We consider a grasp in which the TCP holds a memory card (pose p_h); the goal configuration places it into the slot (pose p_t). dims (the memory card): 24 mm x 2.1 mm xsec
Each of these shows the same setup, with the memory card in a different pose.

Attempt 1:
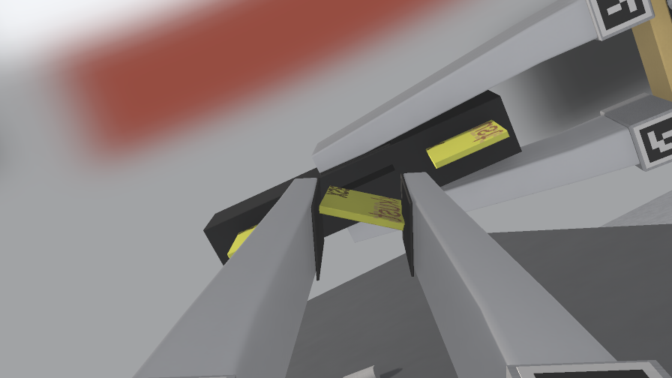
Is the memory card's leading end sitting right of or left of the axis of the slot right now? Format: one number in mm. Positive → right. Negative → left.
0.7

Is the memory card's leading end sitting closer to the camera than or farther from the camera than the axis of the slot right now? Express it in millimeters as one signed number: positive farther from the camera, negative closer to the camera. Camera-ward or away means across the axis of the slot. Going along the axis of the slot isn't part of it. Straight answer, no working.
1.8

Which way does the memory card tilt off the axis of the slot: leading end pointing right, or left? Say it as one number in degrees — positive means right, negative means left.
2.7
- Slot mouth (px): (361, 181)

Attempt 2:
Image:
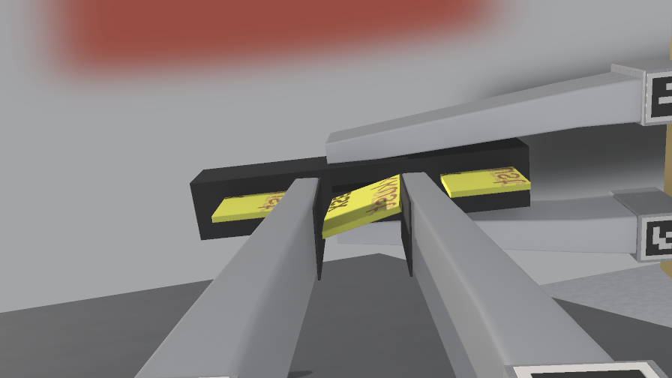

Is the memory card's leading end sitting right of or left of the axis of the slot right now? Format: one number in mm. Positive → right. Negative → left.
0.0

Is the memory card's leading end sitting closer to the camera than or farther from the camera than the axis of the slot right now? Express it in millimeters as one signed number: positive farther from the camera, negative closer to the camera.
0.0

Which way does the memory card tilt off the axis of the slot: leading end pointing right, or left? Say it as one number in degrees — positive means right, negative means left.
5.5
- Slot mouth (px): (367, 185)

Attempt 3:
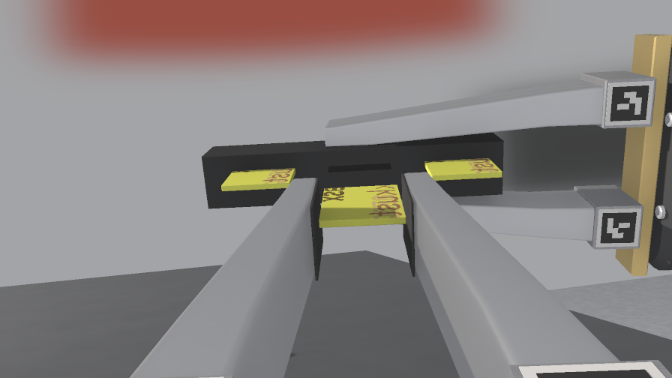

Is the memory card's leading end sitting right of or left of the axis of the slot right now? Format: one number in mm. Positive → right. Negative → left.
0.0

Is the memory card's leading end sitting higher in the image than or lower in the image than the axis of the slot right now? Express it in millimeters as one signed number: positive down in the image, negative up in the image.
0.0

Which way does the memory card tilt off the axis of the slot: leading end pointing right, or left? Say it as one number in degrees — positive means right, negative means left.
0.0
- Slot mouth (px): (359, 167)

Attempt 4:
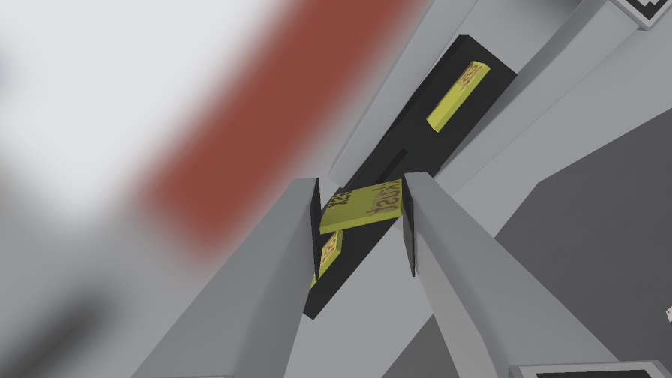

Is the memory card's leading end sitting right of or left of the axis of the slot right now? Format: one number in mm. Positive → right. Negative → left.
-5.0

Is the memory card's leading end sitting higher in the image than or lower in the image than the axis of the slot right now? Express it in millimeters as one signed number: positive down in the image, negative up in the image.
1.5

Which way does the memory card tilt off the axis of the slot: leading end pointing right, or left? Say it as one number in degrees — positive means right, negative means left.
5.4
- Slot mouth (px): (383, 177)

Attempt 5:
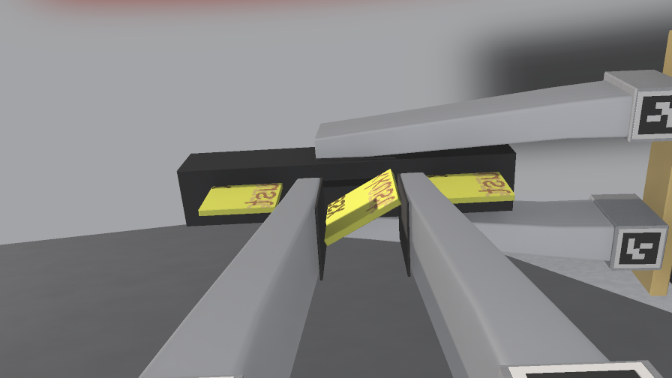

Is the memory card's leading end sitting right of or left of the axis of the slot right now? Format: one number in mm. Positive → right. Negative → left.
2.0

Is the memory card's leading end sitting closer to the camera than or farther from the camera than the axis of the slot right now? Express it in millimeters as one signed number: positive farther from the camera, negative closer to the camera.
0.4

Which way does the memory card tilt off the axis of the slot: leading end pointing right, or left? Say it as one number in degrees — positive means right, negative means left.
0.2
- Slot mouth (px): (354, 182)

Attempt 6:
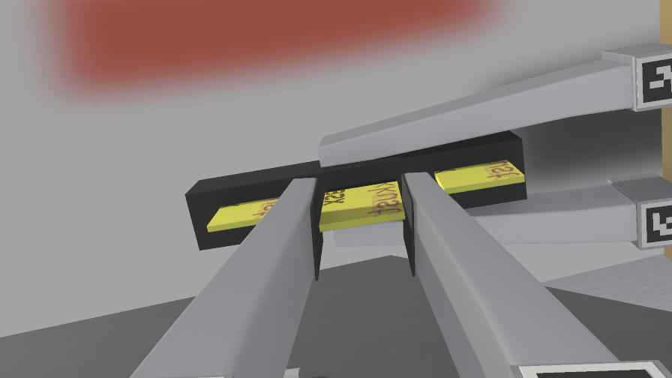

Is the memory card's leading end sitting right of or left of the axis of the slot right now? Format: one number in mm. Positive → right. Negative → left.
-0.1

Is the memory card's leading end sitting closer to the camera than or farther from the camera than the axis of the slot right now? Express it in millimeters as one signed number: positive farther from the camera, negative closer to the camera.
0.0

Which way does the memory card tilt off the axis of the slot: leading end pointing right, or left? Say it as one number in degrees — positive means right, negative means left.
0.6
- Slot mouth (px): (361, 187)

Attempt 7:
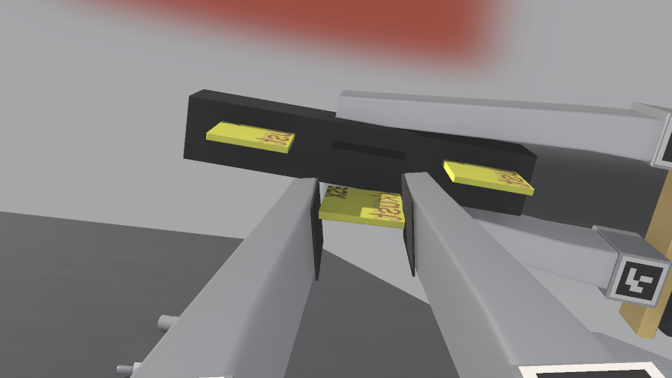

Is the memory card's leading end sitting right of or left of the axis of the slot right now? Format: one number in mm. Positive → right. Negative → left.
-1.6

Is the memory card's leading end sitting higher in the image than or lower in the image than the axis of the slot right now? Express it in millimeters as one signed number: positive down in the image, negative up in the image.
14.2

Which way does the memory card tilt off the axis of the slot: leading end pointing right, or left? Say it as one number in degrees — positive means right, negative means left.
2.4
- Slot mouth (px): (369, 150)

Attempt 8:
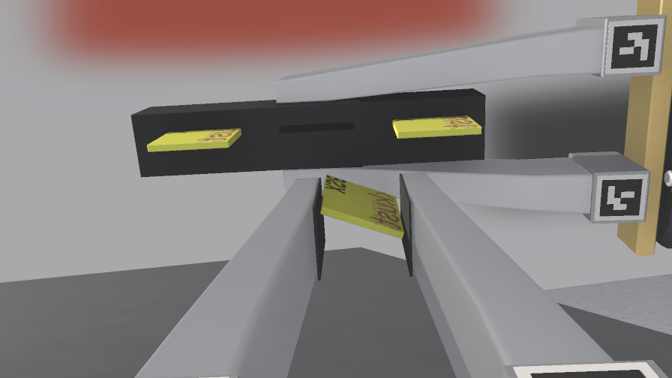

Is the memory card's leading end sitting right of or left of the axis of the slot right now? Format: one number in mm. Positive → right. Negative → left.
14.4

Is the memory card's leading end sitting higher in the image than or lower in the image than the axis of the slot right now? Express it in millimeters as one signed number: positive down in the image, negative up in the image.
19.9

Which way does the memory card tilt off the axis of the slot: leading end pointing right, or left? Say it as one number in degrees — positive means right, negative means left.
-0.4
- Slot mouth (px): (316, 127)
